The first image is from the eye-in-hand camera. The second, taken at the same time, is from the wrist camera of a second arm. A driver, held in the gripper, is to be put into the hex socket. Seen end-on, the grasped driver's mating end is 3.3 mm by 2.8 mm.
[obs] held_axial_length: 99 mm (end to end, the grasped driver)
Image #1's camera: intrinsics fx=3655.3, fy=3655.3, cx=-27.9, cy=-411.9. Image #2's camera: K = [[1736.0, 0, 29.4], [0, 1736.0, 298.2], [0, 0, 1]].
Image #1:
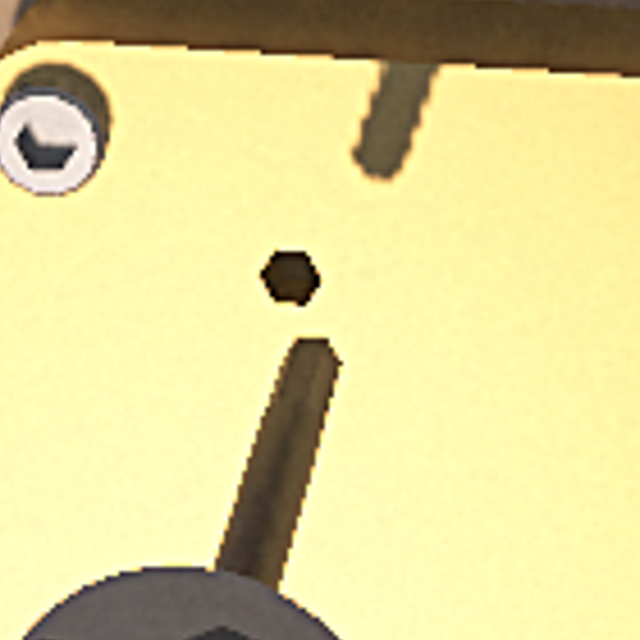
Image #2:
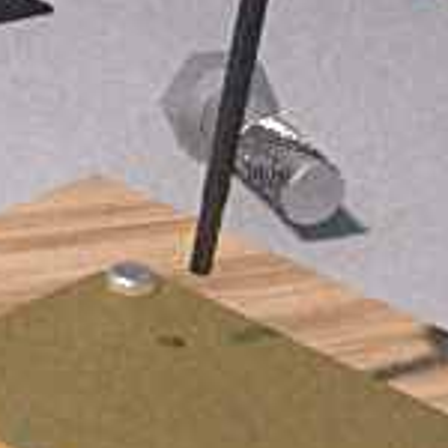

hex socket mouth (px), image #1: (290, 278)
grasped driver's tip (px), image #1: (312, 360)
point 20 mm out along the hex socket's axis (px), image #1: (236, 426)
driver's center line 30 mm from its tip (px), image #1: (242, 588)
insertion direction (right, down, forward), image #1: [0.22, -0.20, 0.95]
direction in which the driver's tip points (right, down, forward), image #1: [0.20, -0.14, 0.97]
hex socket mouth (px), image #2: (172, 341)
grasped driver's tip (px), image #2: (199, 271)
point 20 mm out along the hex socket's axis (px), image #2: (189, 203)
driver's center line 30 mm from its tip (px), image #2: (244, 46)
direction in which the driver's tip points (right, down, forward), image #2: [-0.13, 0.88, 0.45]
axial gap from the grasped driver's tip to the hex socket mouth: 11 mm
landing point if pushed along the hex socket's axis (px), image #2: (189, 349)
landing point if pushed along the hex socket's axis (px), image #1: (339, 278)
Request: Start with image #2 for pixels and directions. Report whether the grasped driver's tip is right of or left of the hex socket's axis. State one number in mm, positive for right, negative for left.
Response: +2
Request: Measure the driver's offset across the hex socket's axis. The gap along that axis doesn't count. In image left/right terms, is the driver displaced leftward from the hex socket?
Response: No
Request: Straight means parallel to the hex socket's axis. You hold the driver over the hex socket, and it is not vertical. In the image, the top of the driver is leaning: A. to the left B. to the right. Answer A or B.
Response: B
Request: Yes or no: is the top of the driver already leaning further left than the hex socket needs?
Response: no
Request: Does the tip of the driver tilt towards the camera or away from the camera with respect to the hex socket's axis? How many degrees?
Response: towards, 2°
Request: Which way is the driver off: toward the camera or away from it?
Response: Toward the camera, 1 mm.
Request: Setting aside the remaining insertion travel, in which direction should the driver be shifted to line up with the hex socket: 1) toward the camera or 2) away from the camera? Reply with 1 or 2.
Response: 2
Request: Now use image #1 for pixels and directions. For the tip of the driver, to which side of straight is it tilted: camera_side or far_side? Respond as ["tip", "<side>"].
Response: ["tip", "far_side"]
